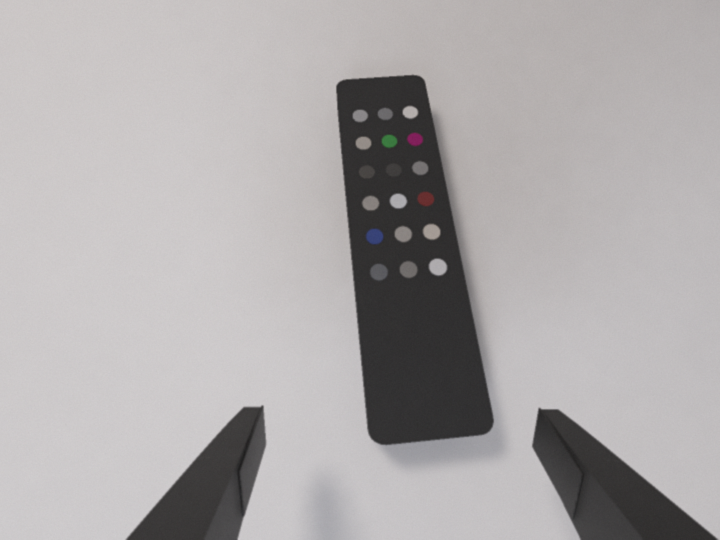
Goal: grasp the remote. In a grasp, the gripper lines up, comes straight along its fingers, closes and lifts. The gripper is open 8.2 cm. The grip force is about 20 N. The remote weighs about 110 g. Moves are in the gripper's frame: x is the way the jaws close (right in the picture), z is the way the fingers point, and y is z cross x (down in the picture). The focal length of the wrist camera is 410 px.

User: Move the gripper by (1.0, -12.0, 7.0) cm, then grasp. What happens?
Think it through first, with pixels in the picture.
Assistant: Open fingertips: (313, 32) and (531, 35)
Their height above the table: 6.1 cm
Way in: clear.
Between the pads: nothing. They close 6.1 cm to the side of it.
Answer: The fingers miss it, and close on air.
